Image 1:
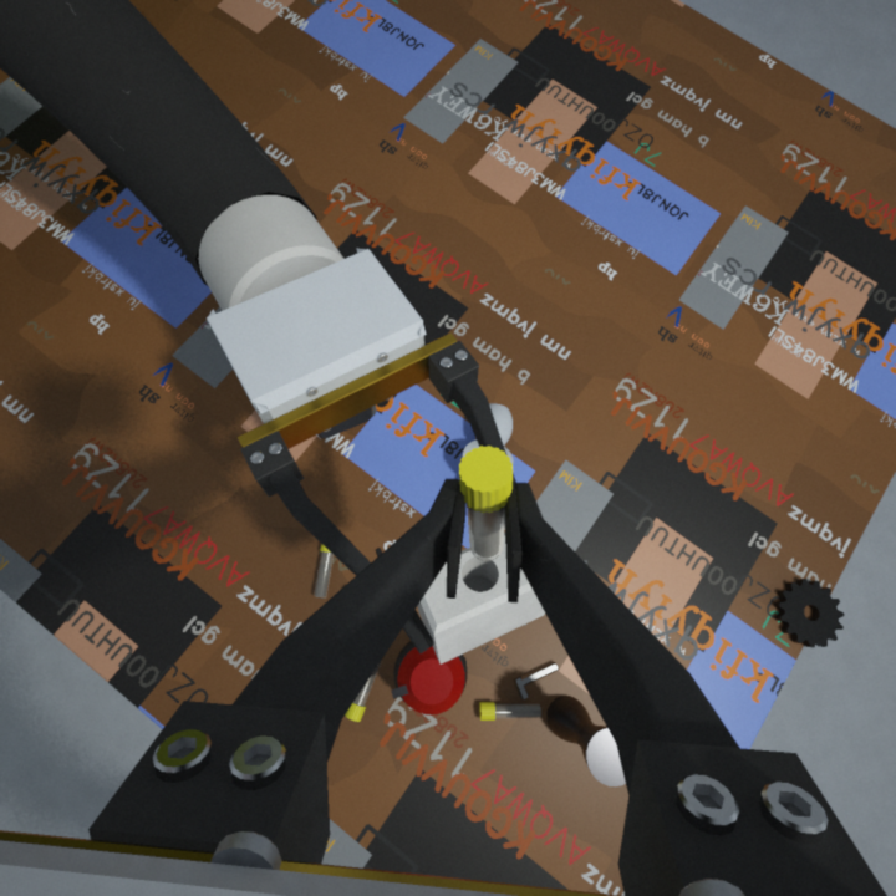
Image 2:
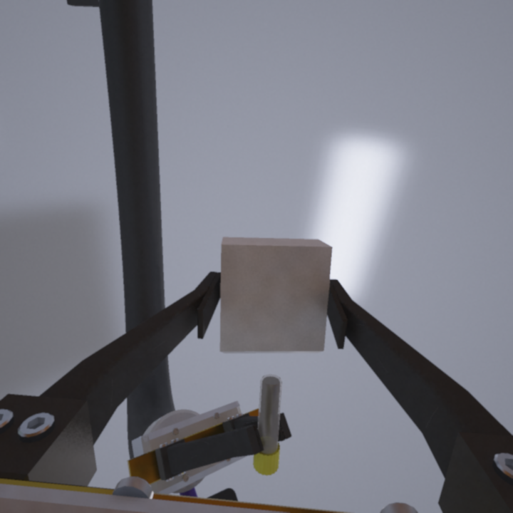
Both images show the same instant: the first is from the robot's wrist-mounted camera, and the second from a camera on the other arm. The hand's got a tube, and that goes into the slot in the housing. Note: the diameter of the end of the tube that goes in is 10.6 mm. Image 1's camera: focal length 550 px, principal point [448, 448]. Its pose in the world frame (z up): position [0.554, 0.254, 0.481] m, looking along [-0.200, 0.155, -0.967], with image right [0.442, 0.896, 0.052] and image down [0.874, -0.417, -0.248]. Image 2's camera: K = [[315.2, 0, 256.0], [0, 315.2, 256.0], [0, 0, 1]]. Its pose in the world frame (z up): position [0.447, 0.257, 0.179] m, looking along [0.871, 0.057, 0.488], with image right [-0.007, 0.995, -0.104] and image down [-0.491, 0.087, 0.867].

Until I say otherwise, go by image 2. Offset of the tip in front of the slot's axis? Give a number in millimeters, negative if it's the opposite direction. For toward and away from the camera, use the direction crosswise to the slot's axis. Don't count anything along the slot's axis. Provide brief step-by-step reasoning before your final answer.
Image 2: tip at [271, 379], slot at [267, 343]
Image 1: tip at [486, 546], slot at [480, 573]
Let g be the gap along the axis, d the offset away from image 2's camera, and s the offset to the right in image 2
s ≈ 2.9 mm
In image 2 it looks 16.6 mm out along the axis: 0.89 g - 0.45 d = 16.6
In image 1 it looks 1.5 mm across the axis (right is positive): 0.6 d + 0.8 s = 1.5
Solving: g = 18.0 mm, d = -1.4 mm
Final answer: 1.4
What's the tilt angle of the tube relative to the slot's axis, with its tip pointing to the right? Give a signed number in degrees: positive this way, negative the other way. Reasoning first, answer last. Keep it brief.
Tip at [271, 379]
30 mm back along its center line: [267, 433]
If it were straight, that would be at [268, 432]
The difference has a component of 1.0 px to the left
At about 1.98 px/mm, that's 1.0 / 1.98 = 0.5 mm
Its tail end leans asin(0.5 / 30) = 1° that way, so its tip points to the right
Final answer: 1
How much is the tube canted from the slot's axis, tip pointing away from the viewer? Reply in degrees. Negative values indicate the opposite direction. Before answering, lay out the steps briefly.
Tip at [271, 379]
30 mm back along its center line: [267, 433]
If it were straight, that would be at [268, 432]
The difference has a component of 1.4 px toward the viewer
At about 1.47 px/mm, that's 1.4 / 1.47 = 1.0 mm
Its tail end leans asin(1.0 / 30) = 2° that way, so its tip points away from the viewer
Final answer: 2
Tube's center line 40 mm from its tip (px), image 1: [486, 484]
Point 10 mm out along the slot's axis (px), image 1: [480, 563]
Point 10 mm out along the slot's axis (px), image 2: [266, 362]
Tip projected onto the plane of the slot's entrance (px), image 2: [273, 345]
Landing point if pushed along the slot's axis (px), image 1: [485, 566]
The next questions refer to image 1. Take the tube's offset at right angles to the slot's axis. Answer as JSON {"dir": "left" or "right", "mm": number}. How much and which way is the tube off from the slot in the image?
{"dir": "right", "mm": 1.5}
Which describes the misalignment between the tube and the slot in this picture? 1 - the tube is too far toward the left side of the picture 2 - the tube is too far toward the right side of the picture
2
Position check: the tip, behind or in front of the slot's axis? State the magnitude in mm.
Behind, 2.9 mm
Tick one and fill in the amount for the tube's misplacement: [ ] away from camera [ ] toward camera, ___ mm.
Away from camera, 2.9 mm
